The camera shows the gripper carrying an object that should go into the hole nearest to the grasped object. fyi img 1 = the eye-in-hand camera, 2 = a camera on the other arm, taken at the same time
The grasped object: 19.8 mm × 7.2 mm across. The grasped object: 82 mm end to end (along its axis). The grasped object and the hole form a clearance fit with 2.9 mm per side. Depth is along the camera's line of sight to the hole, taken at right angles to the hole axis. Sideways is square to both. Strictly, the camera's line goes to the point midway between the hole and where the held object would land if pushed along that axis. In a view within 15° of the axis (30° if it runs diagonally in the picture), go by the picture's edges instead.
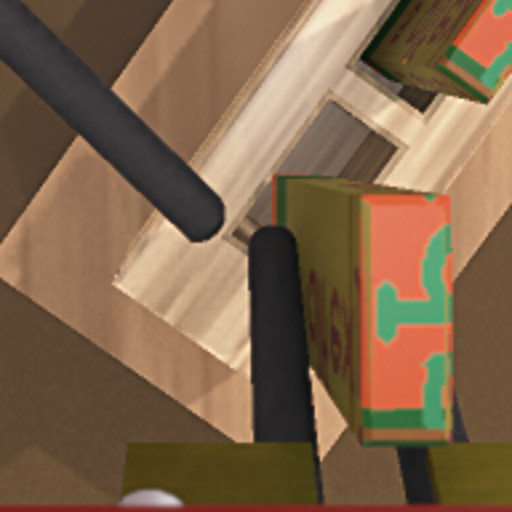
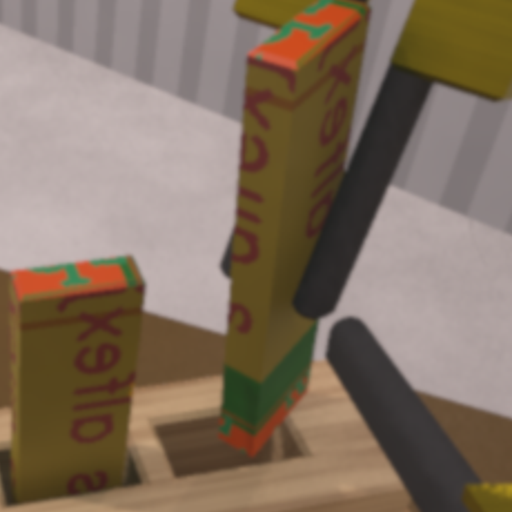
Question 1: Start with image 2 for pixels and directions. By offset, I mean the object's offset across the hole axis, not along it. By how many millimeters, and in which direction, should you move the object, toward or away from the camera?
5 mm toward the camera
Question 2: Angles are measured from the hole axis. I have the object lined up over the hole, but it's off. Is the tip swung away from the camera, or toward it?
Away from the camera.
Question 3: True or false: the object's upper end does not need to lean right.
false
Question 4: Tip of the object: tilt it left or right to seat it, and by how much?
Left by 5°
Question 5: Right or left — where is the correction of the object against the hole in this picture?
Left
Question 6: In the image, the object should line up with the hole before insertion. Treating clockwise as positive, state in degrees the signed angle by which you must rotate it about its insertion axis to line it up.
+36°
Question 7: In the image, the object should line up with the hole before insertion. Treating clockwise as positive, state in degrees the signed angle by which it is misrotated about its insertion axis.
-36°
